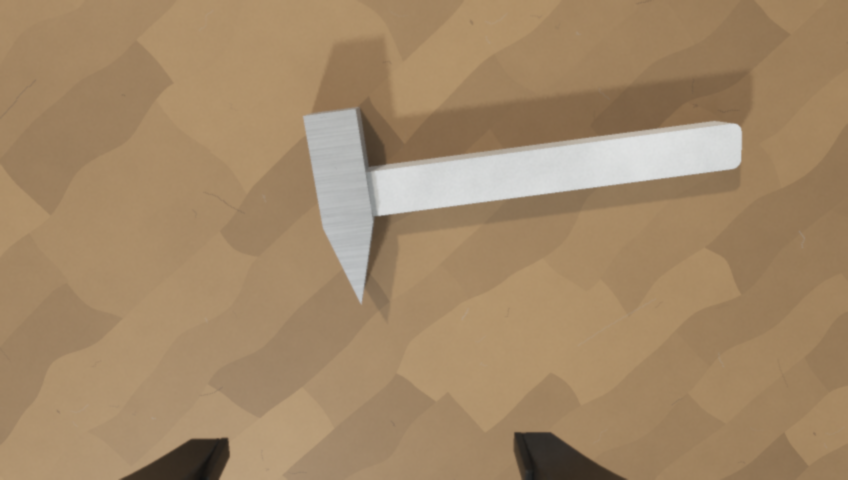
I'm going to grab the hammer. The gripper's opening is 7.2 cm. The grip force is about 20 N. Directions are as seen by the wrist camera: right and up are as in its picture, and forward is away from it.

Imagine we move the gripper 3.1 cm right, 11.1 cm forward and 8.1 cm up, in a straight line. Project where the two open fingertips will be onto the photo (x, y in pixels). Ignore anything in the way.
(381, 174) and (546, 172)

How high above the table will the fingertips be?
0.2 cm

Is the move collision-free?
No
